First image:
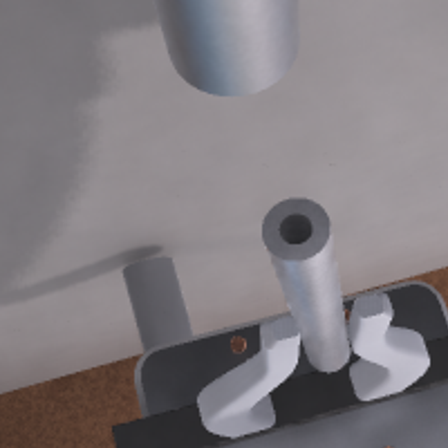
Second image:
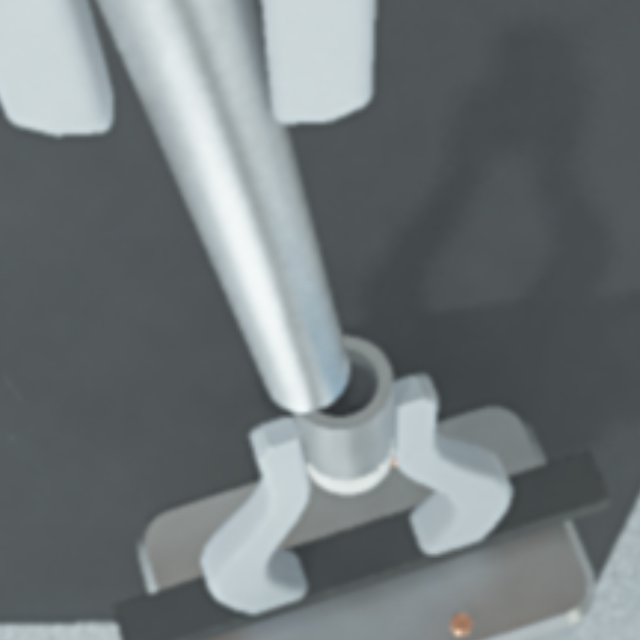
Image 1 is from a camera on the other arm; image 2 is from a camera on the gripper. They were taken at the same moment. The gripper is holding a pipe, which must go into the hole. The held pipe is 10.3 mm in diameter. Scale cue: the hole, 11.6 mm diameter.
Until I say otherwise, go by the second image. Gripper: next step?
Swing the pipe's rear end 5 degrees right, pivoting on its tip. Move the pipe 4.3 mm right and 12.9 mm to the far side. Then slide it straight in.
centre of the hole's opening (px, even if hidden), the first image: (233, 40)
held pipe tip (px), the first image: (296, 229)
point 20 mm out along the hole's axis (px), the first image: (249, 135)
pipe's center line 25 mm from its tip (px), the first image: (311, 288)
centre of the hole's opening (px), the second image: (340, 382)
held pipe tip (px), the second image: (307, 372)
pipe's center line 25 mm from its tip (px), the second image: (262, 242)
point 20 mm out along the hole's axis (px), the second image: (331, 305)
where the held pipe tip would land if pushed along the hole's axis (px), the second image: (323, 464)
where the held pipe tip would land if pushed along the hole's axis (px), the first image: (288, 126)

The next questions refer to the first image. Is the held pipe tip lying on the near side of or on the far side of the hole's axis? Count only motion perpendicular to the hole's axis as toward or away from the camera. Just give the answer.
near side

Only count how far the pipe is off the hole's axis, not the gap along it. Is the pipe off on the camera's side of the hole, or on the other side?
the camera's side
